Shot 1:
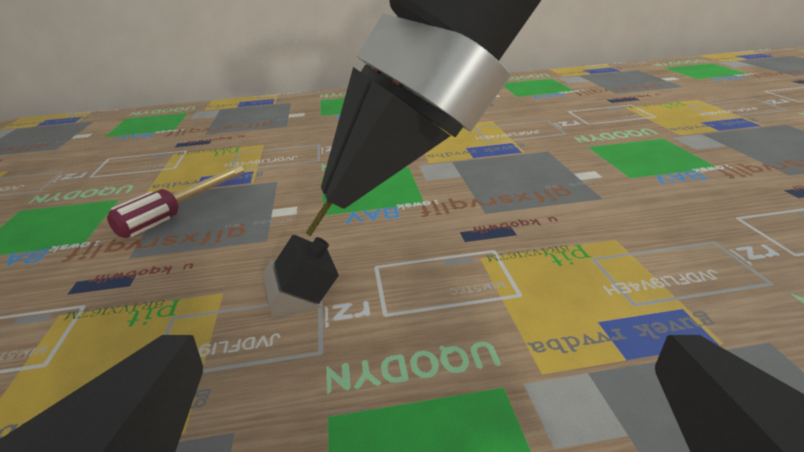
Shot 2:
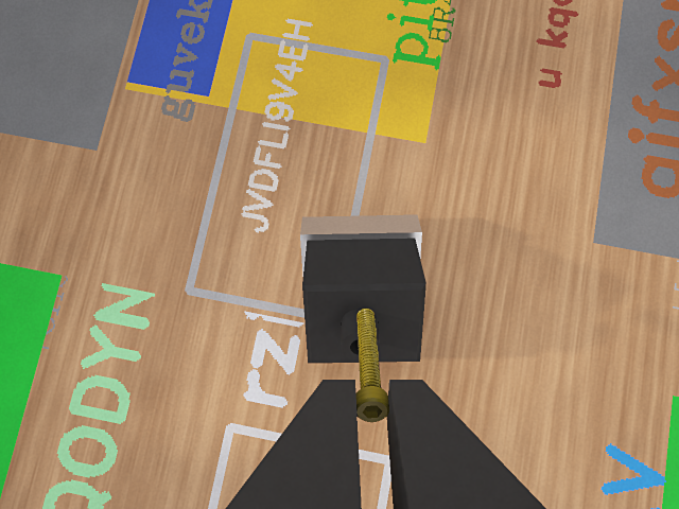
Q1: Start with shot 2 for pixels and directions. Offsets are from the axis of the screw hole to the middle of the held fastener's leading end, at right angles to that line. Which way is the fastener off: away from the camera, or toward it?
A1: toward

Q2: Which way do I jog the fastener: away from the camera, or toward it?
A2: away

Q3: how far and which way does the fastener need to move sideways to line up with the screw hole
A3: 2 mm left
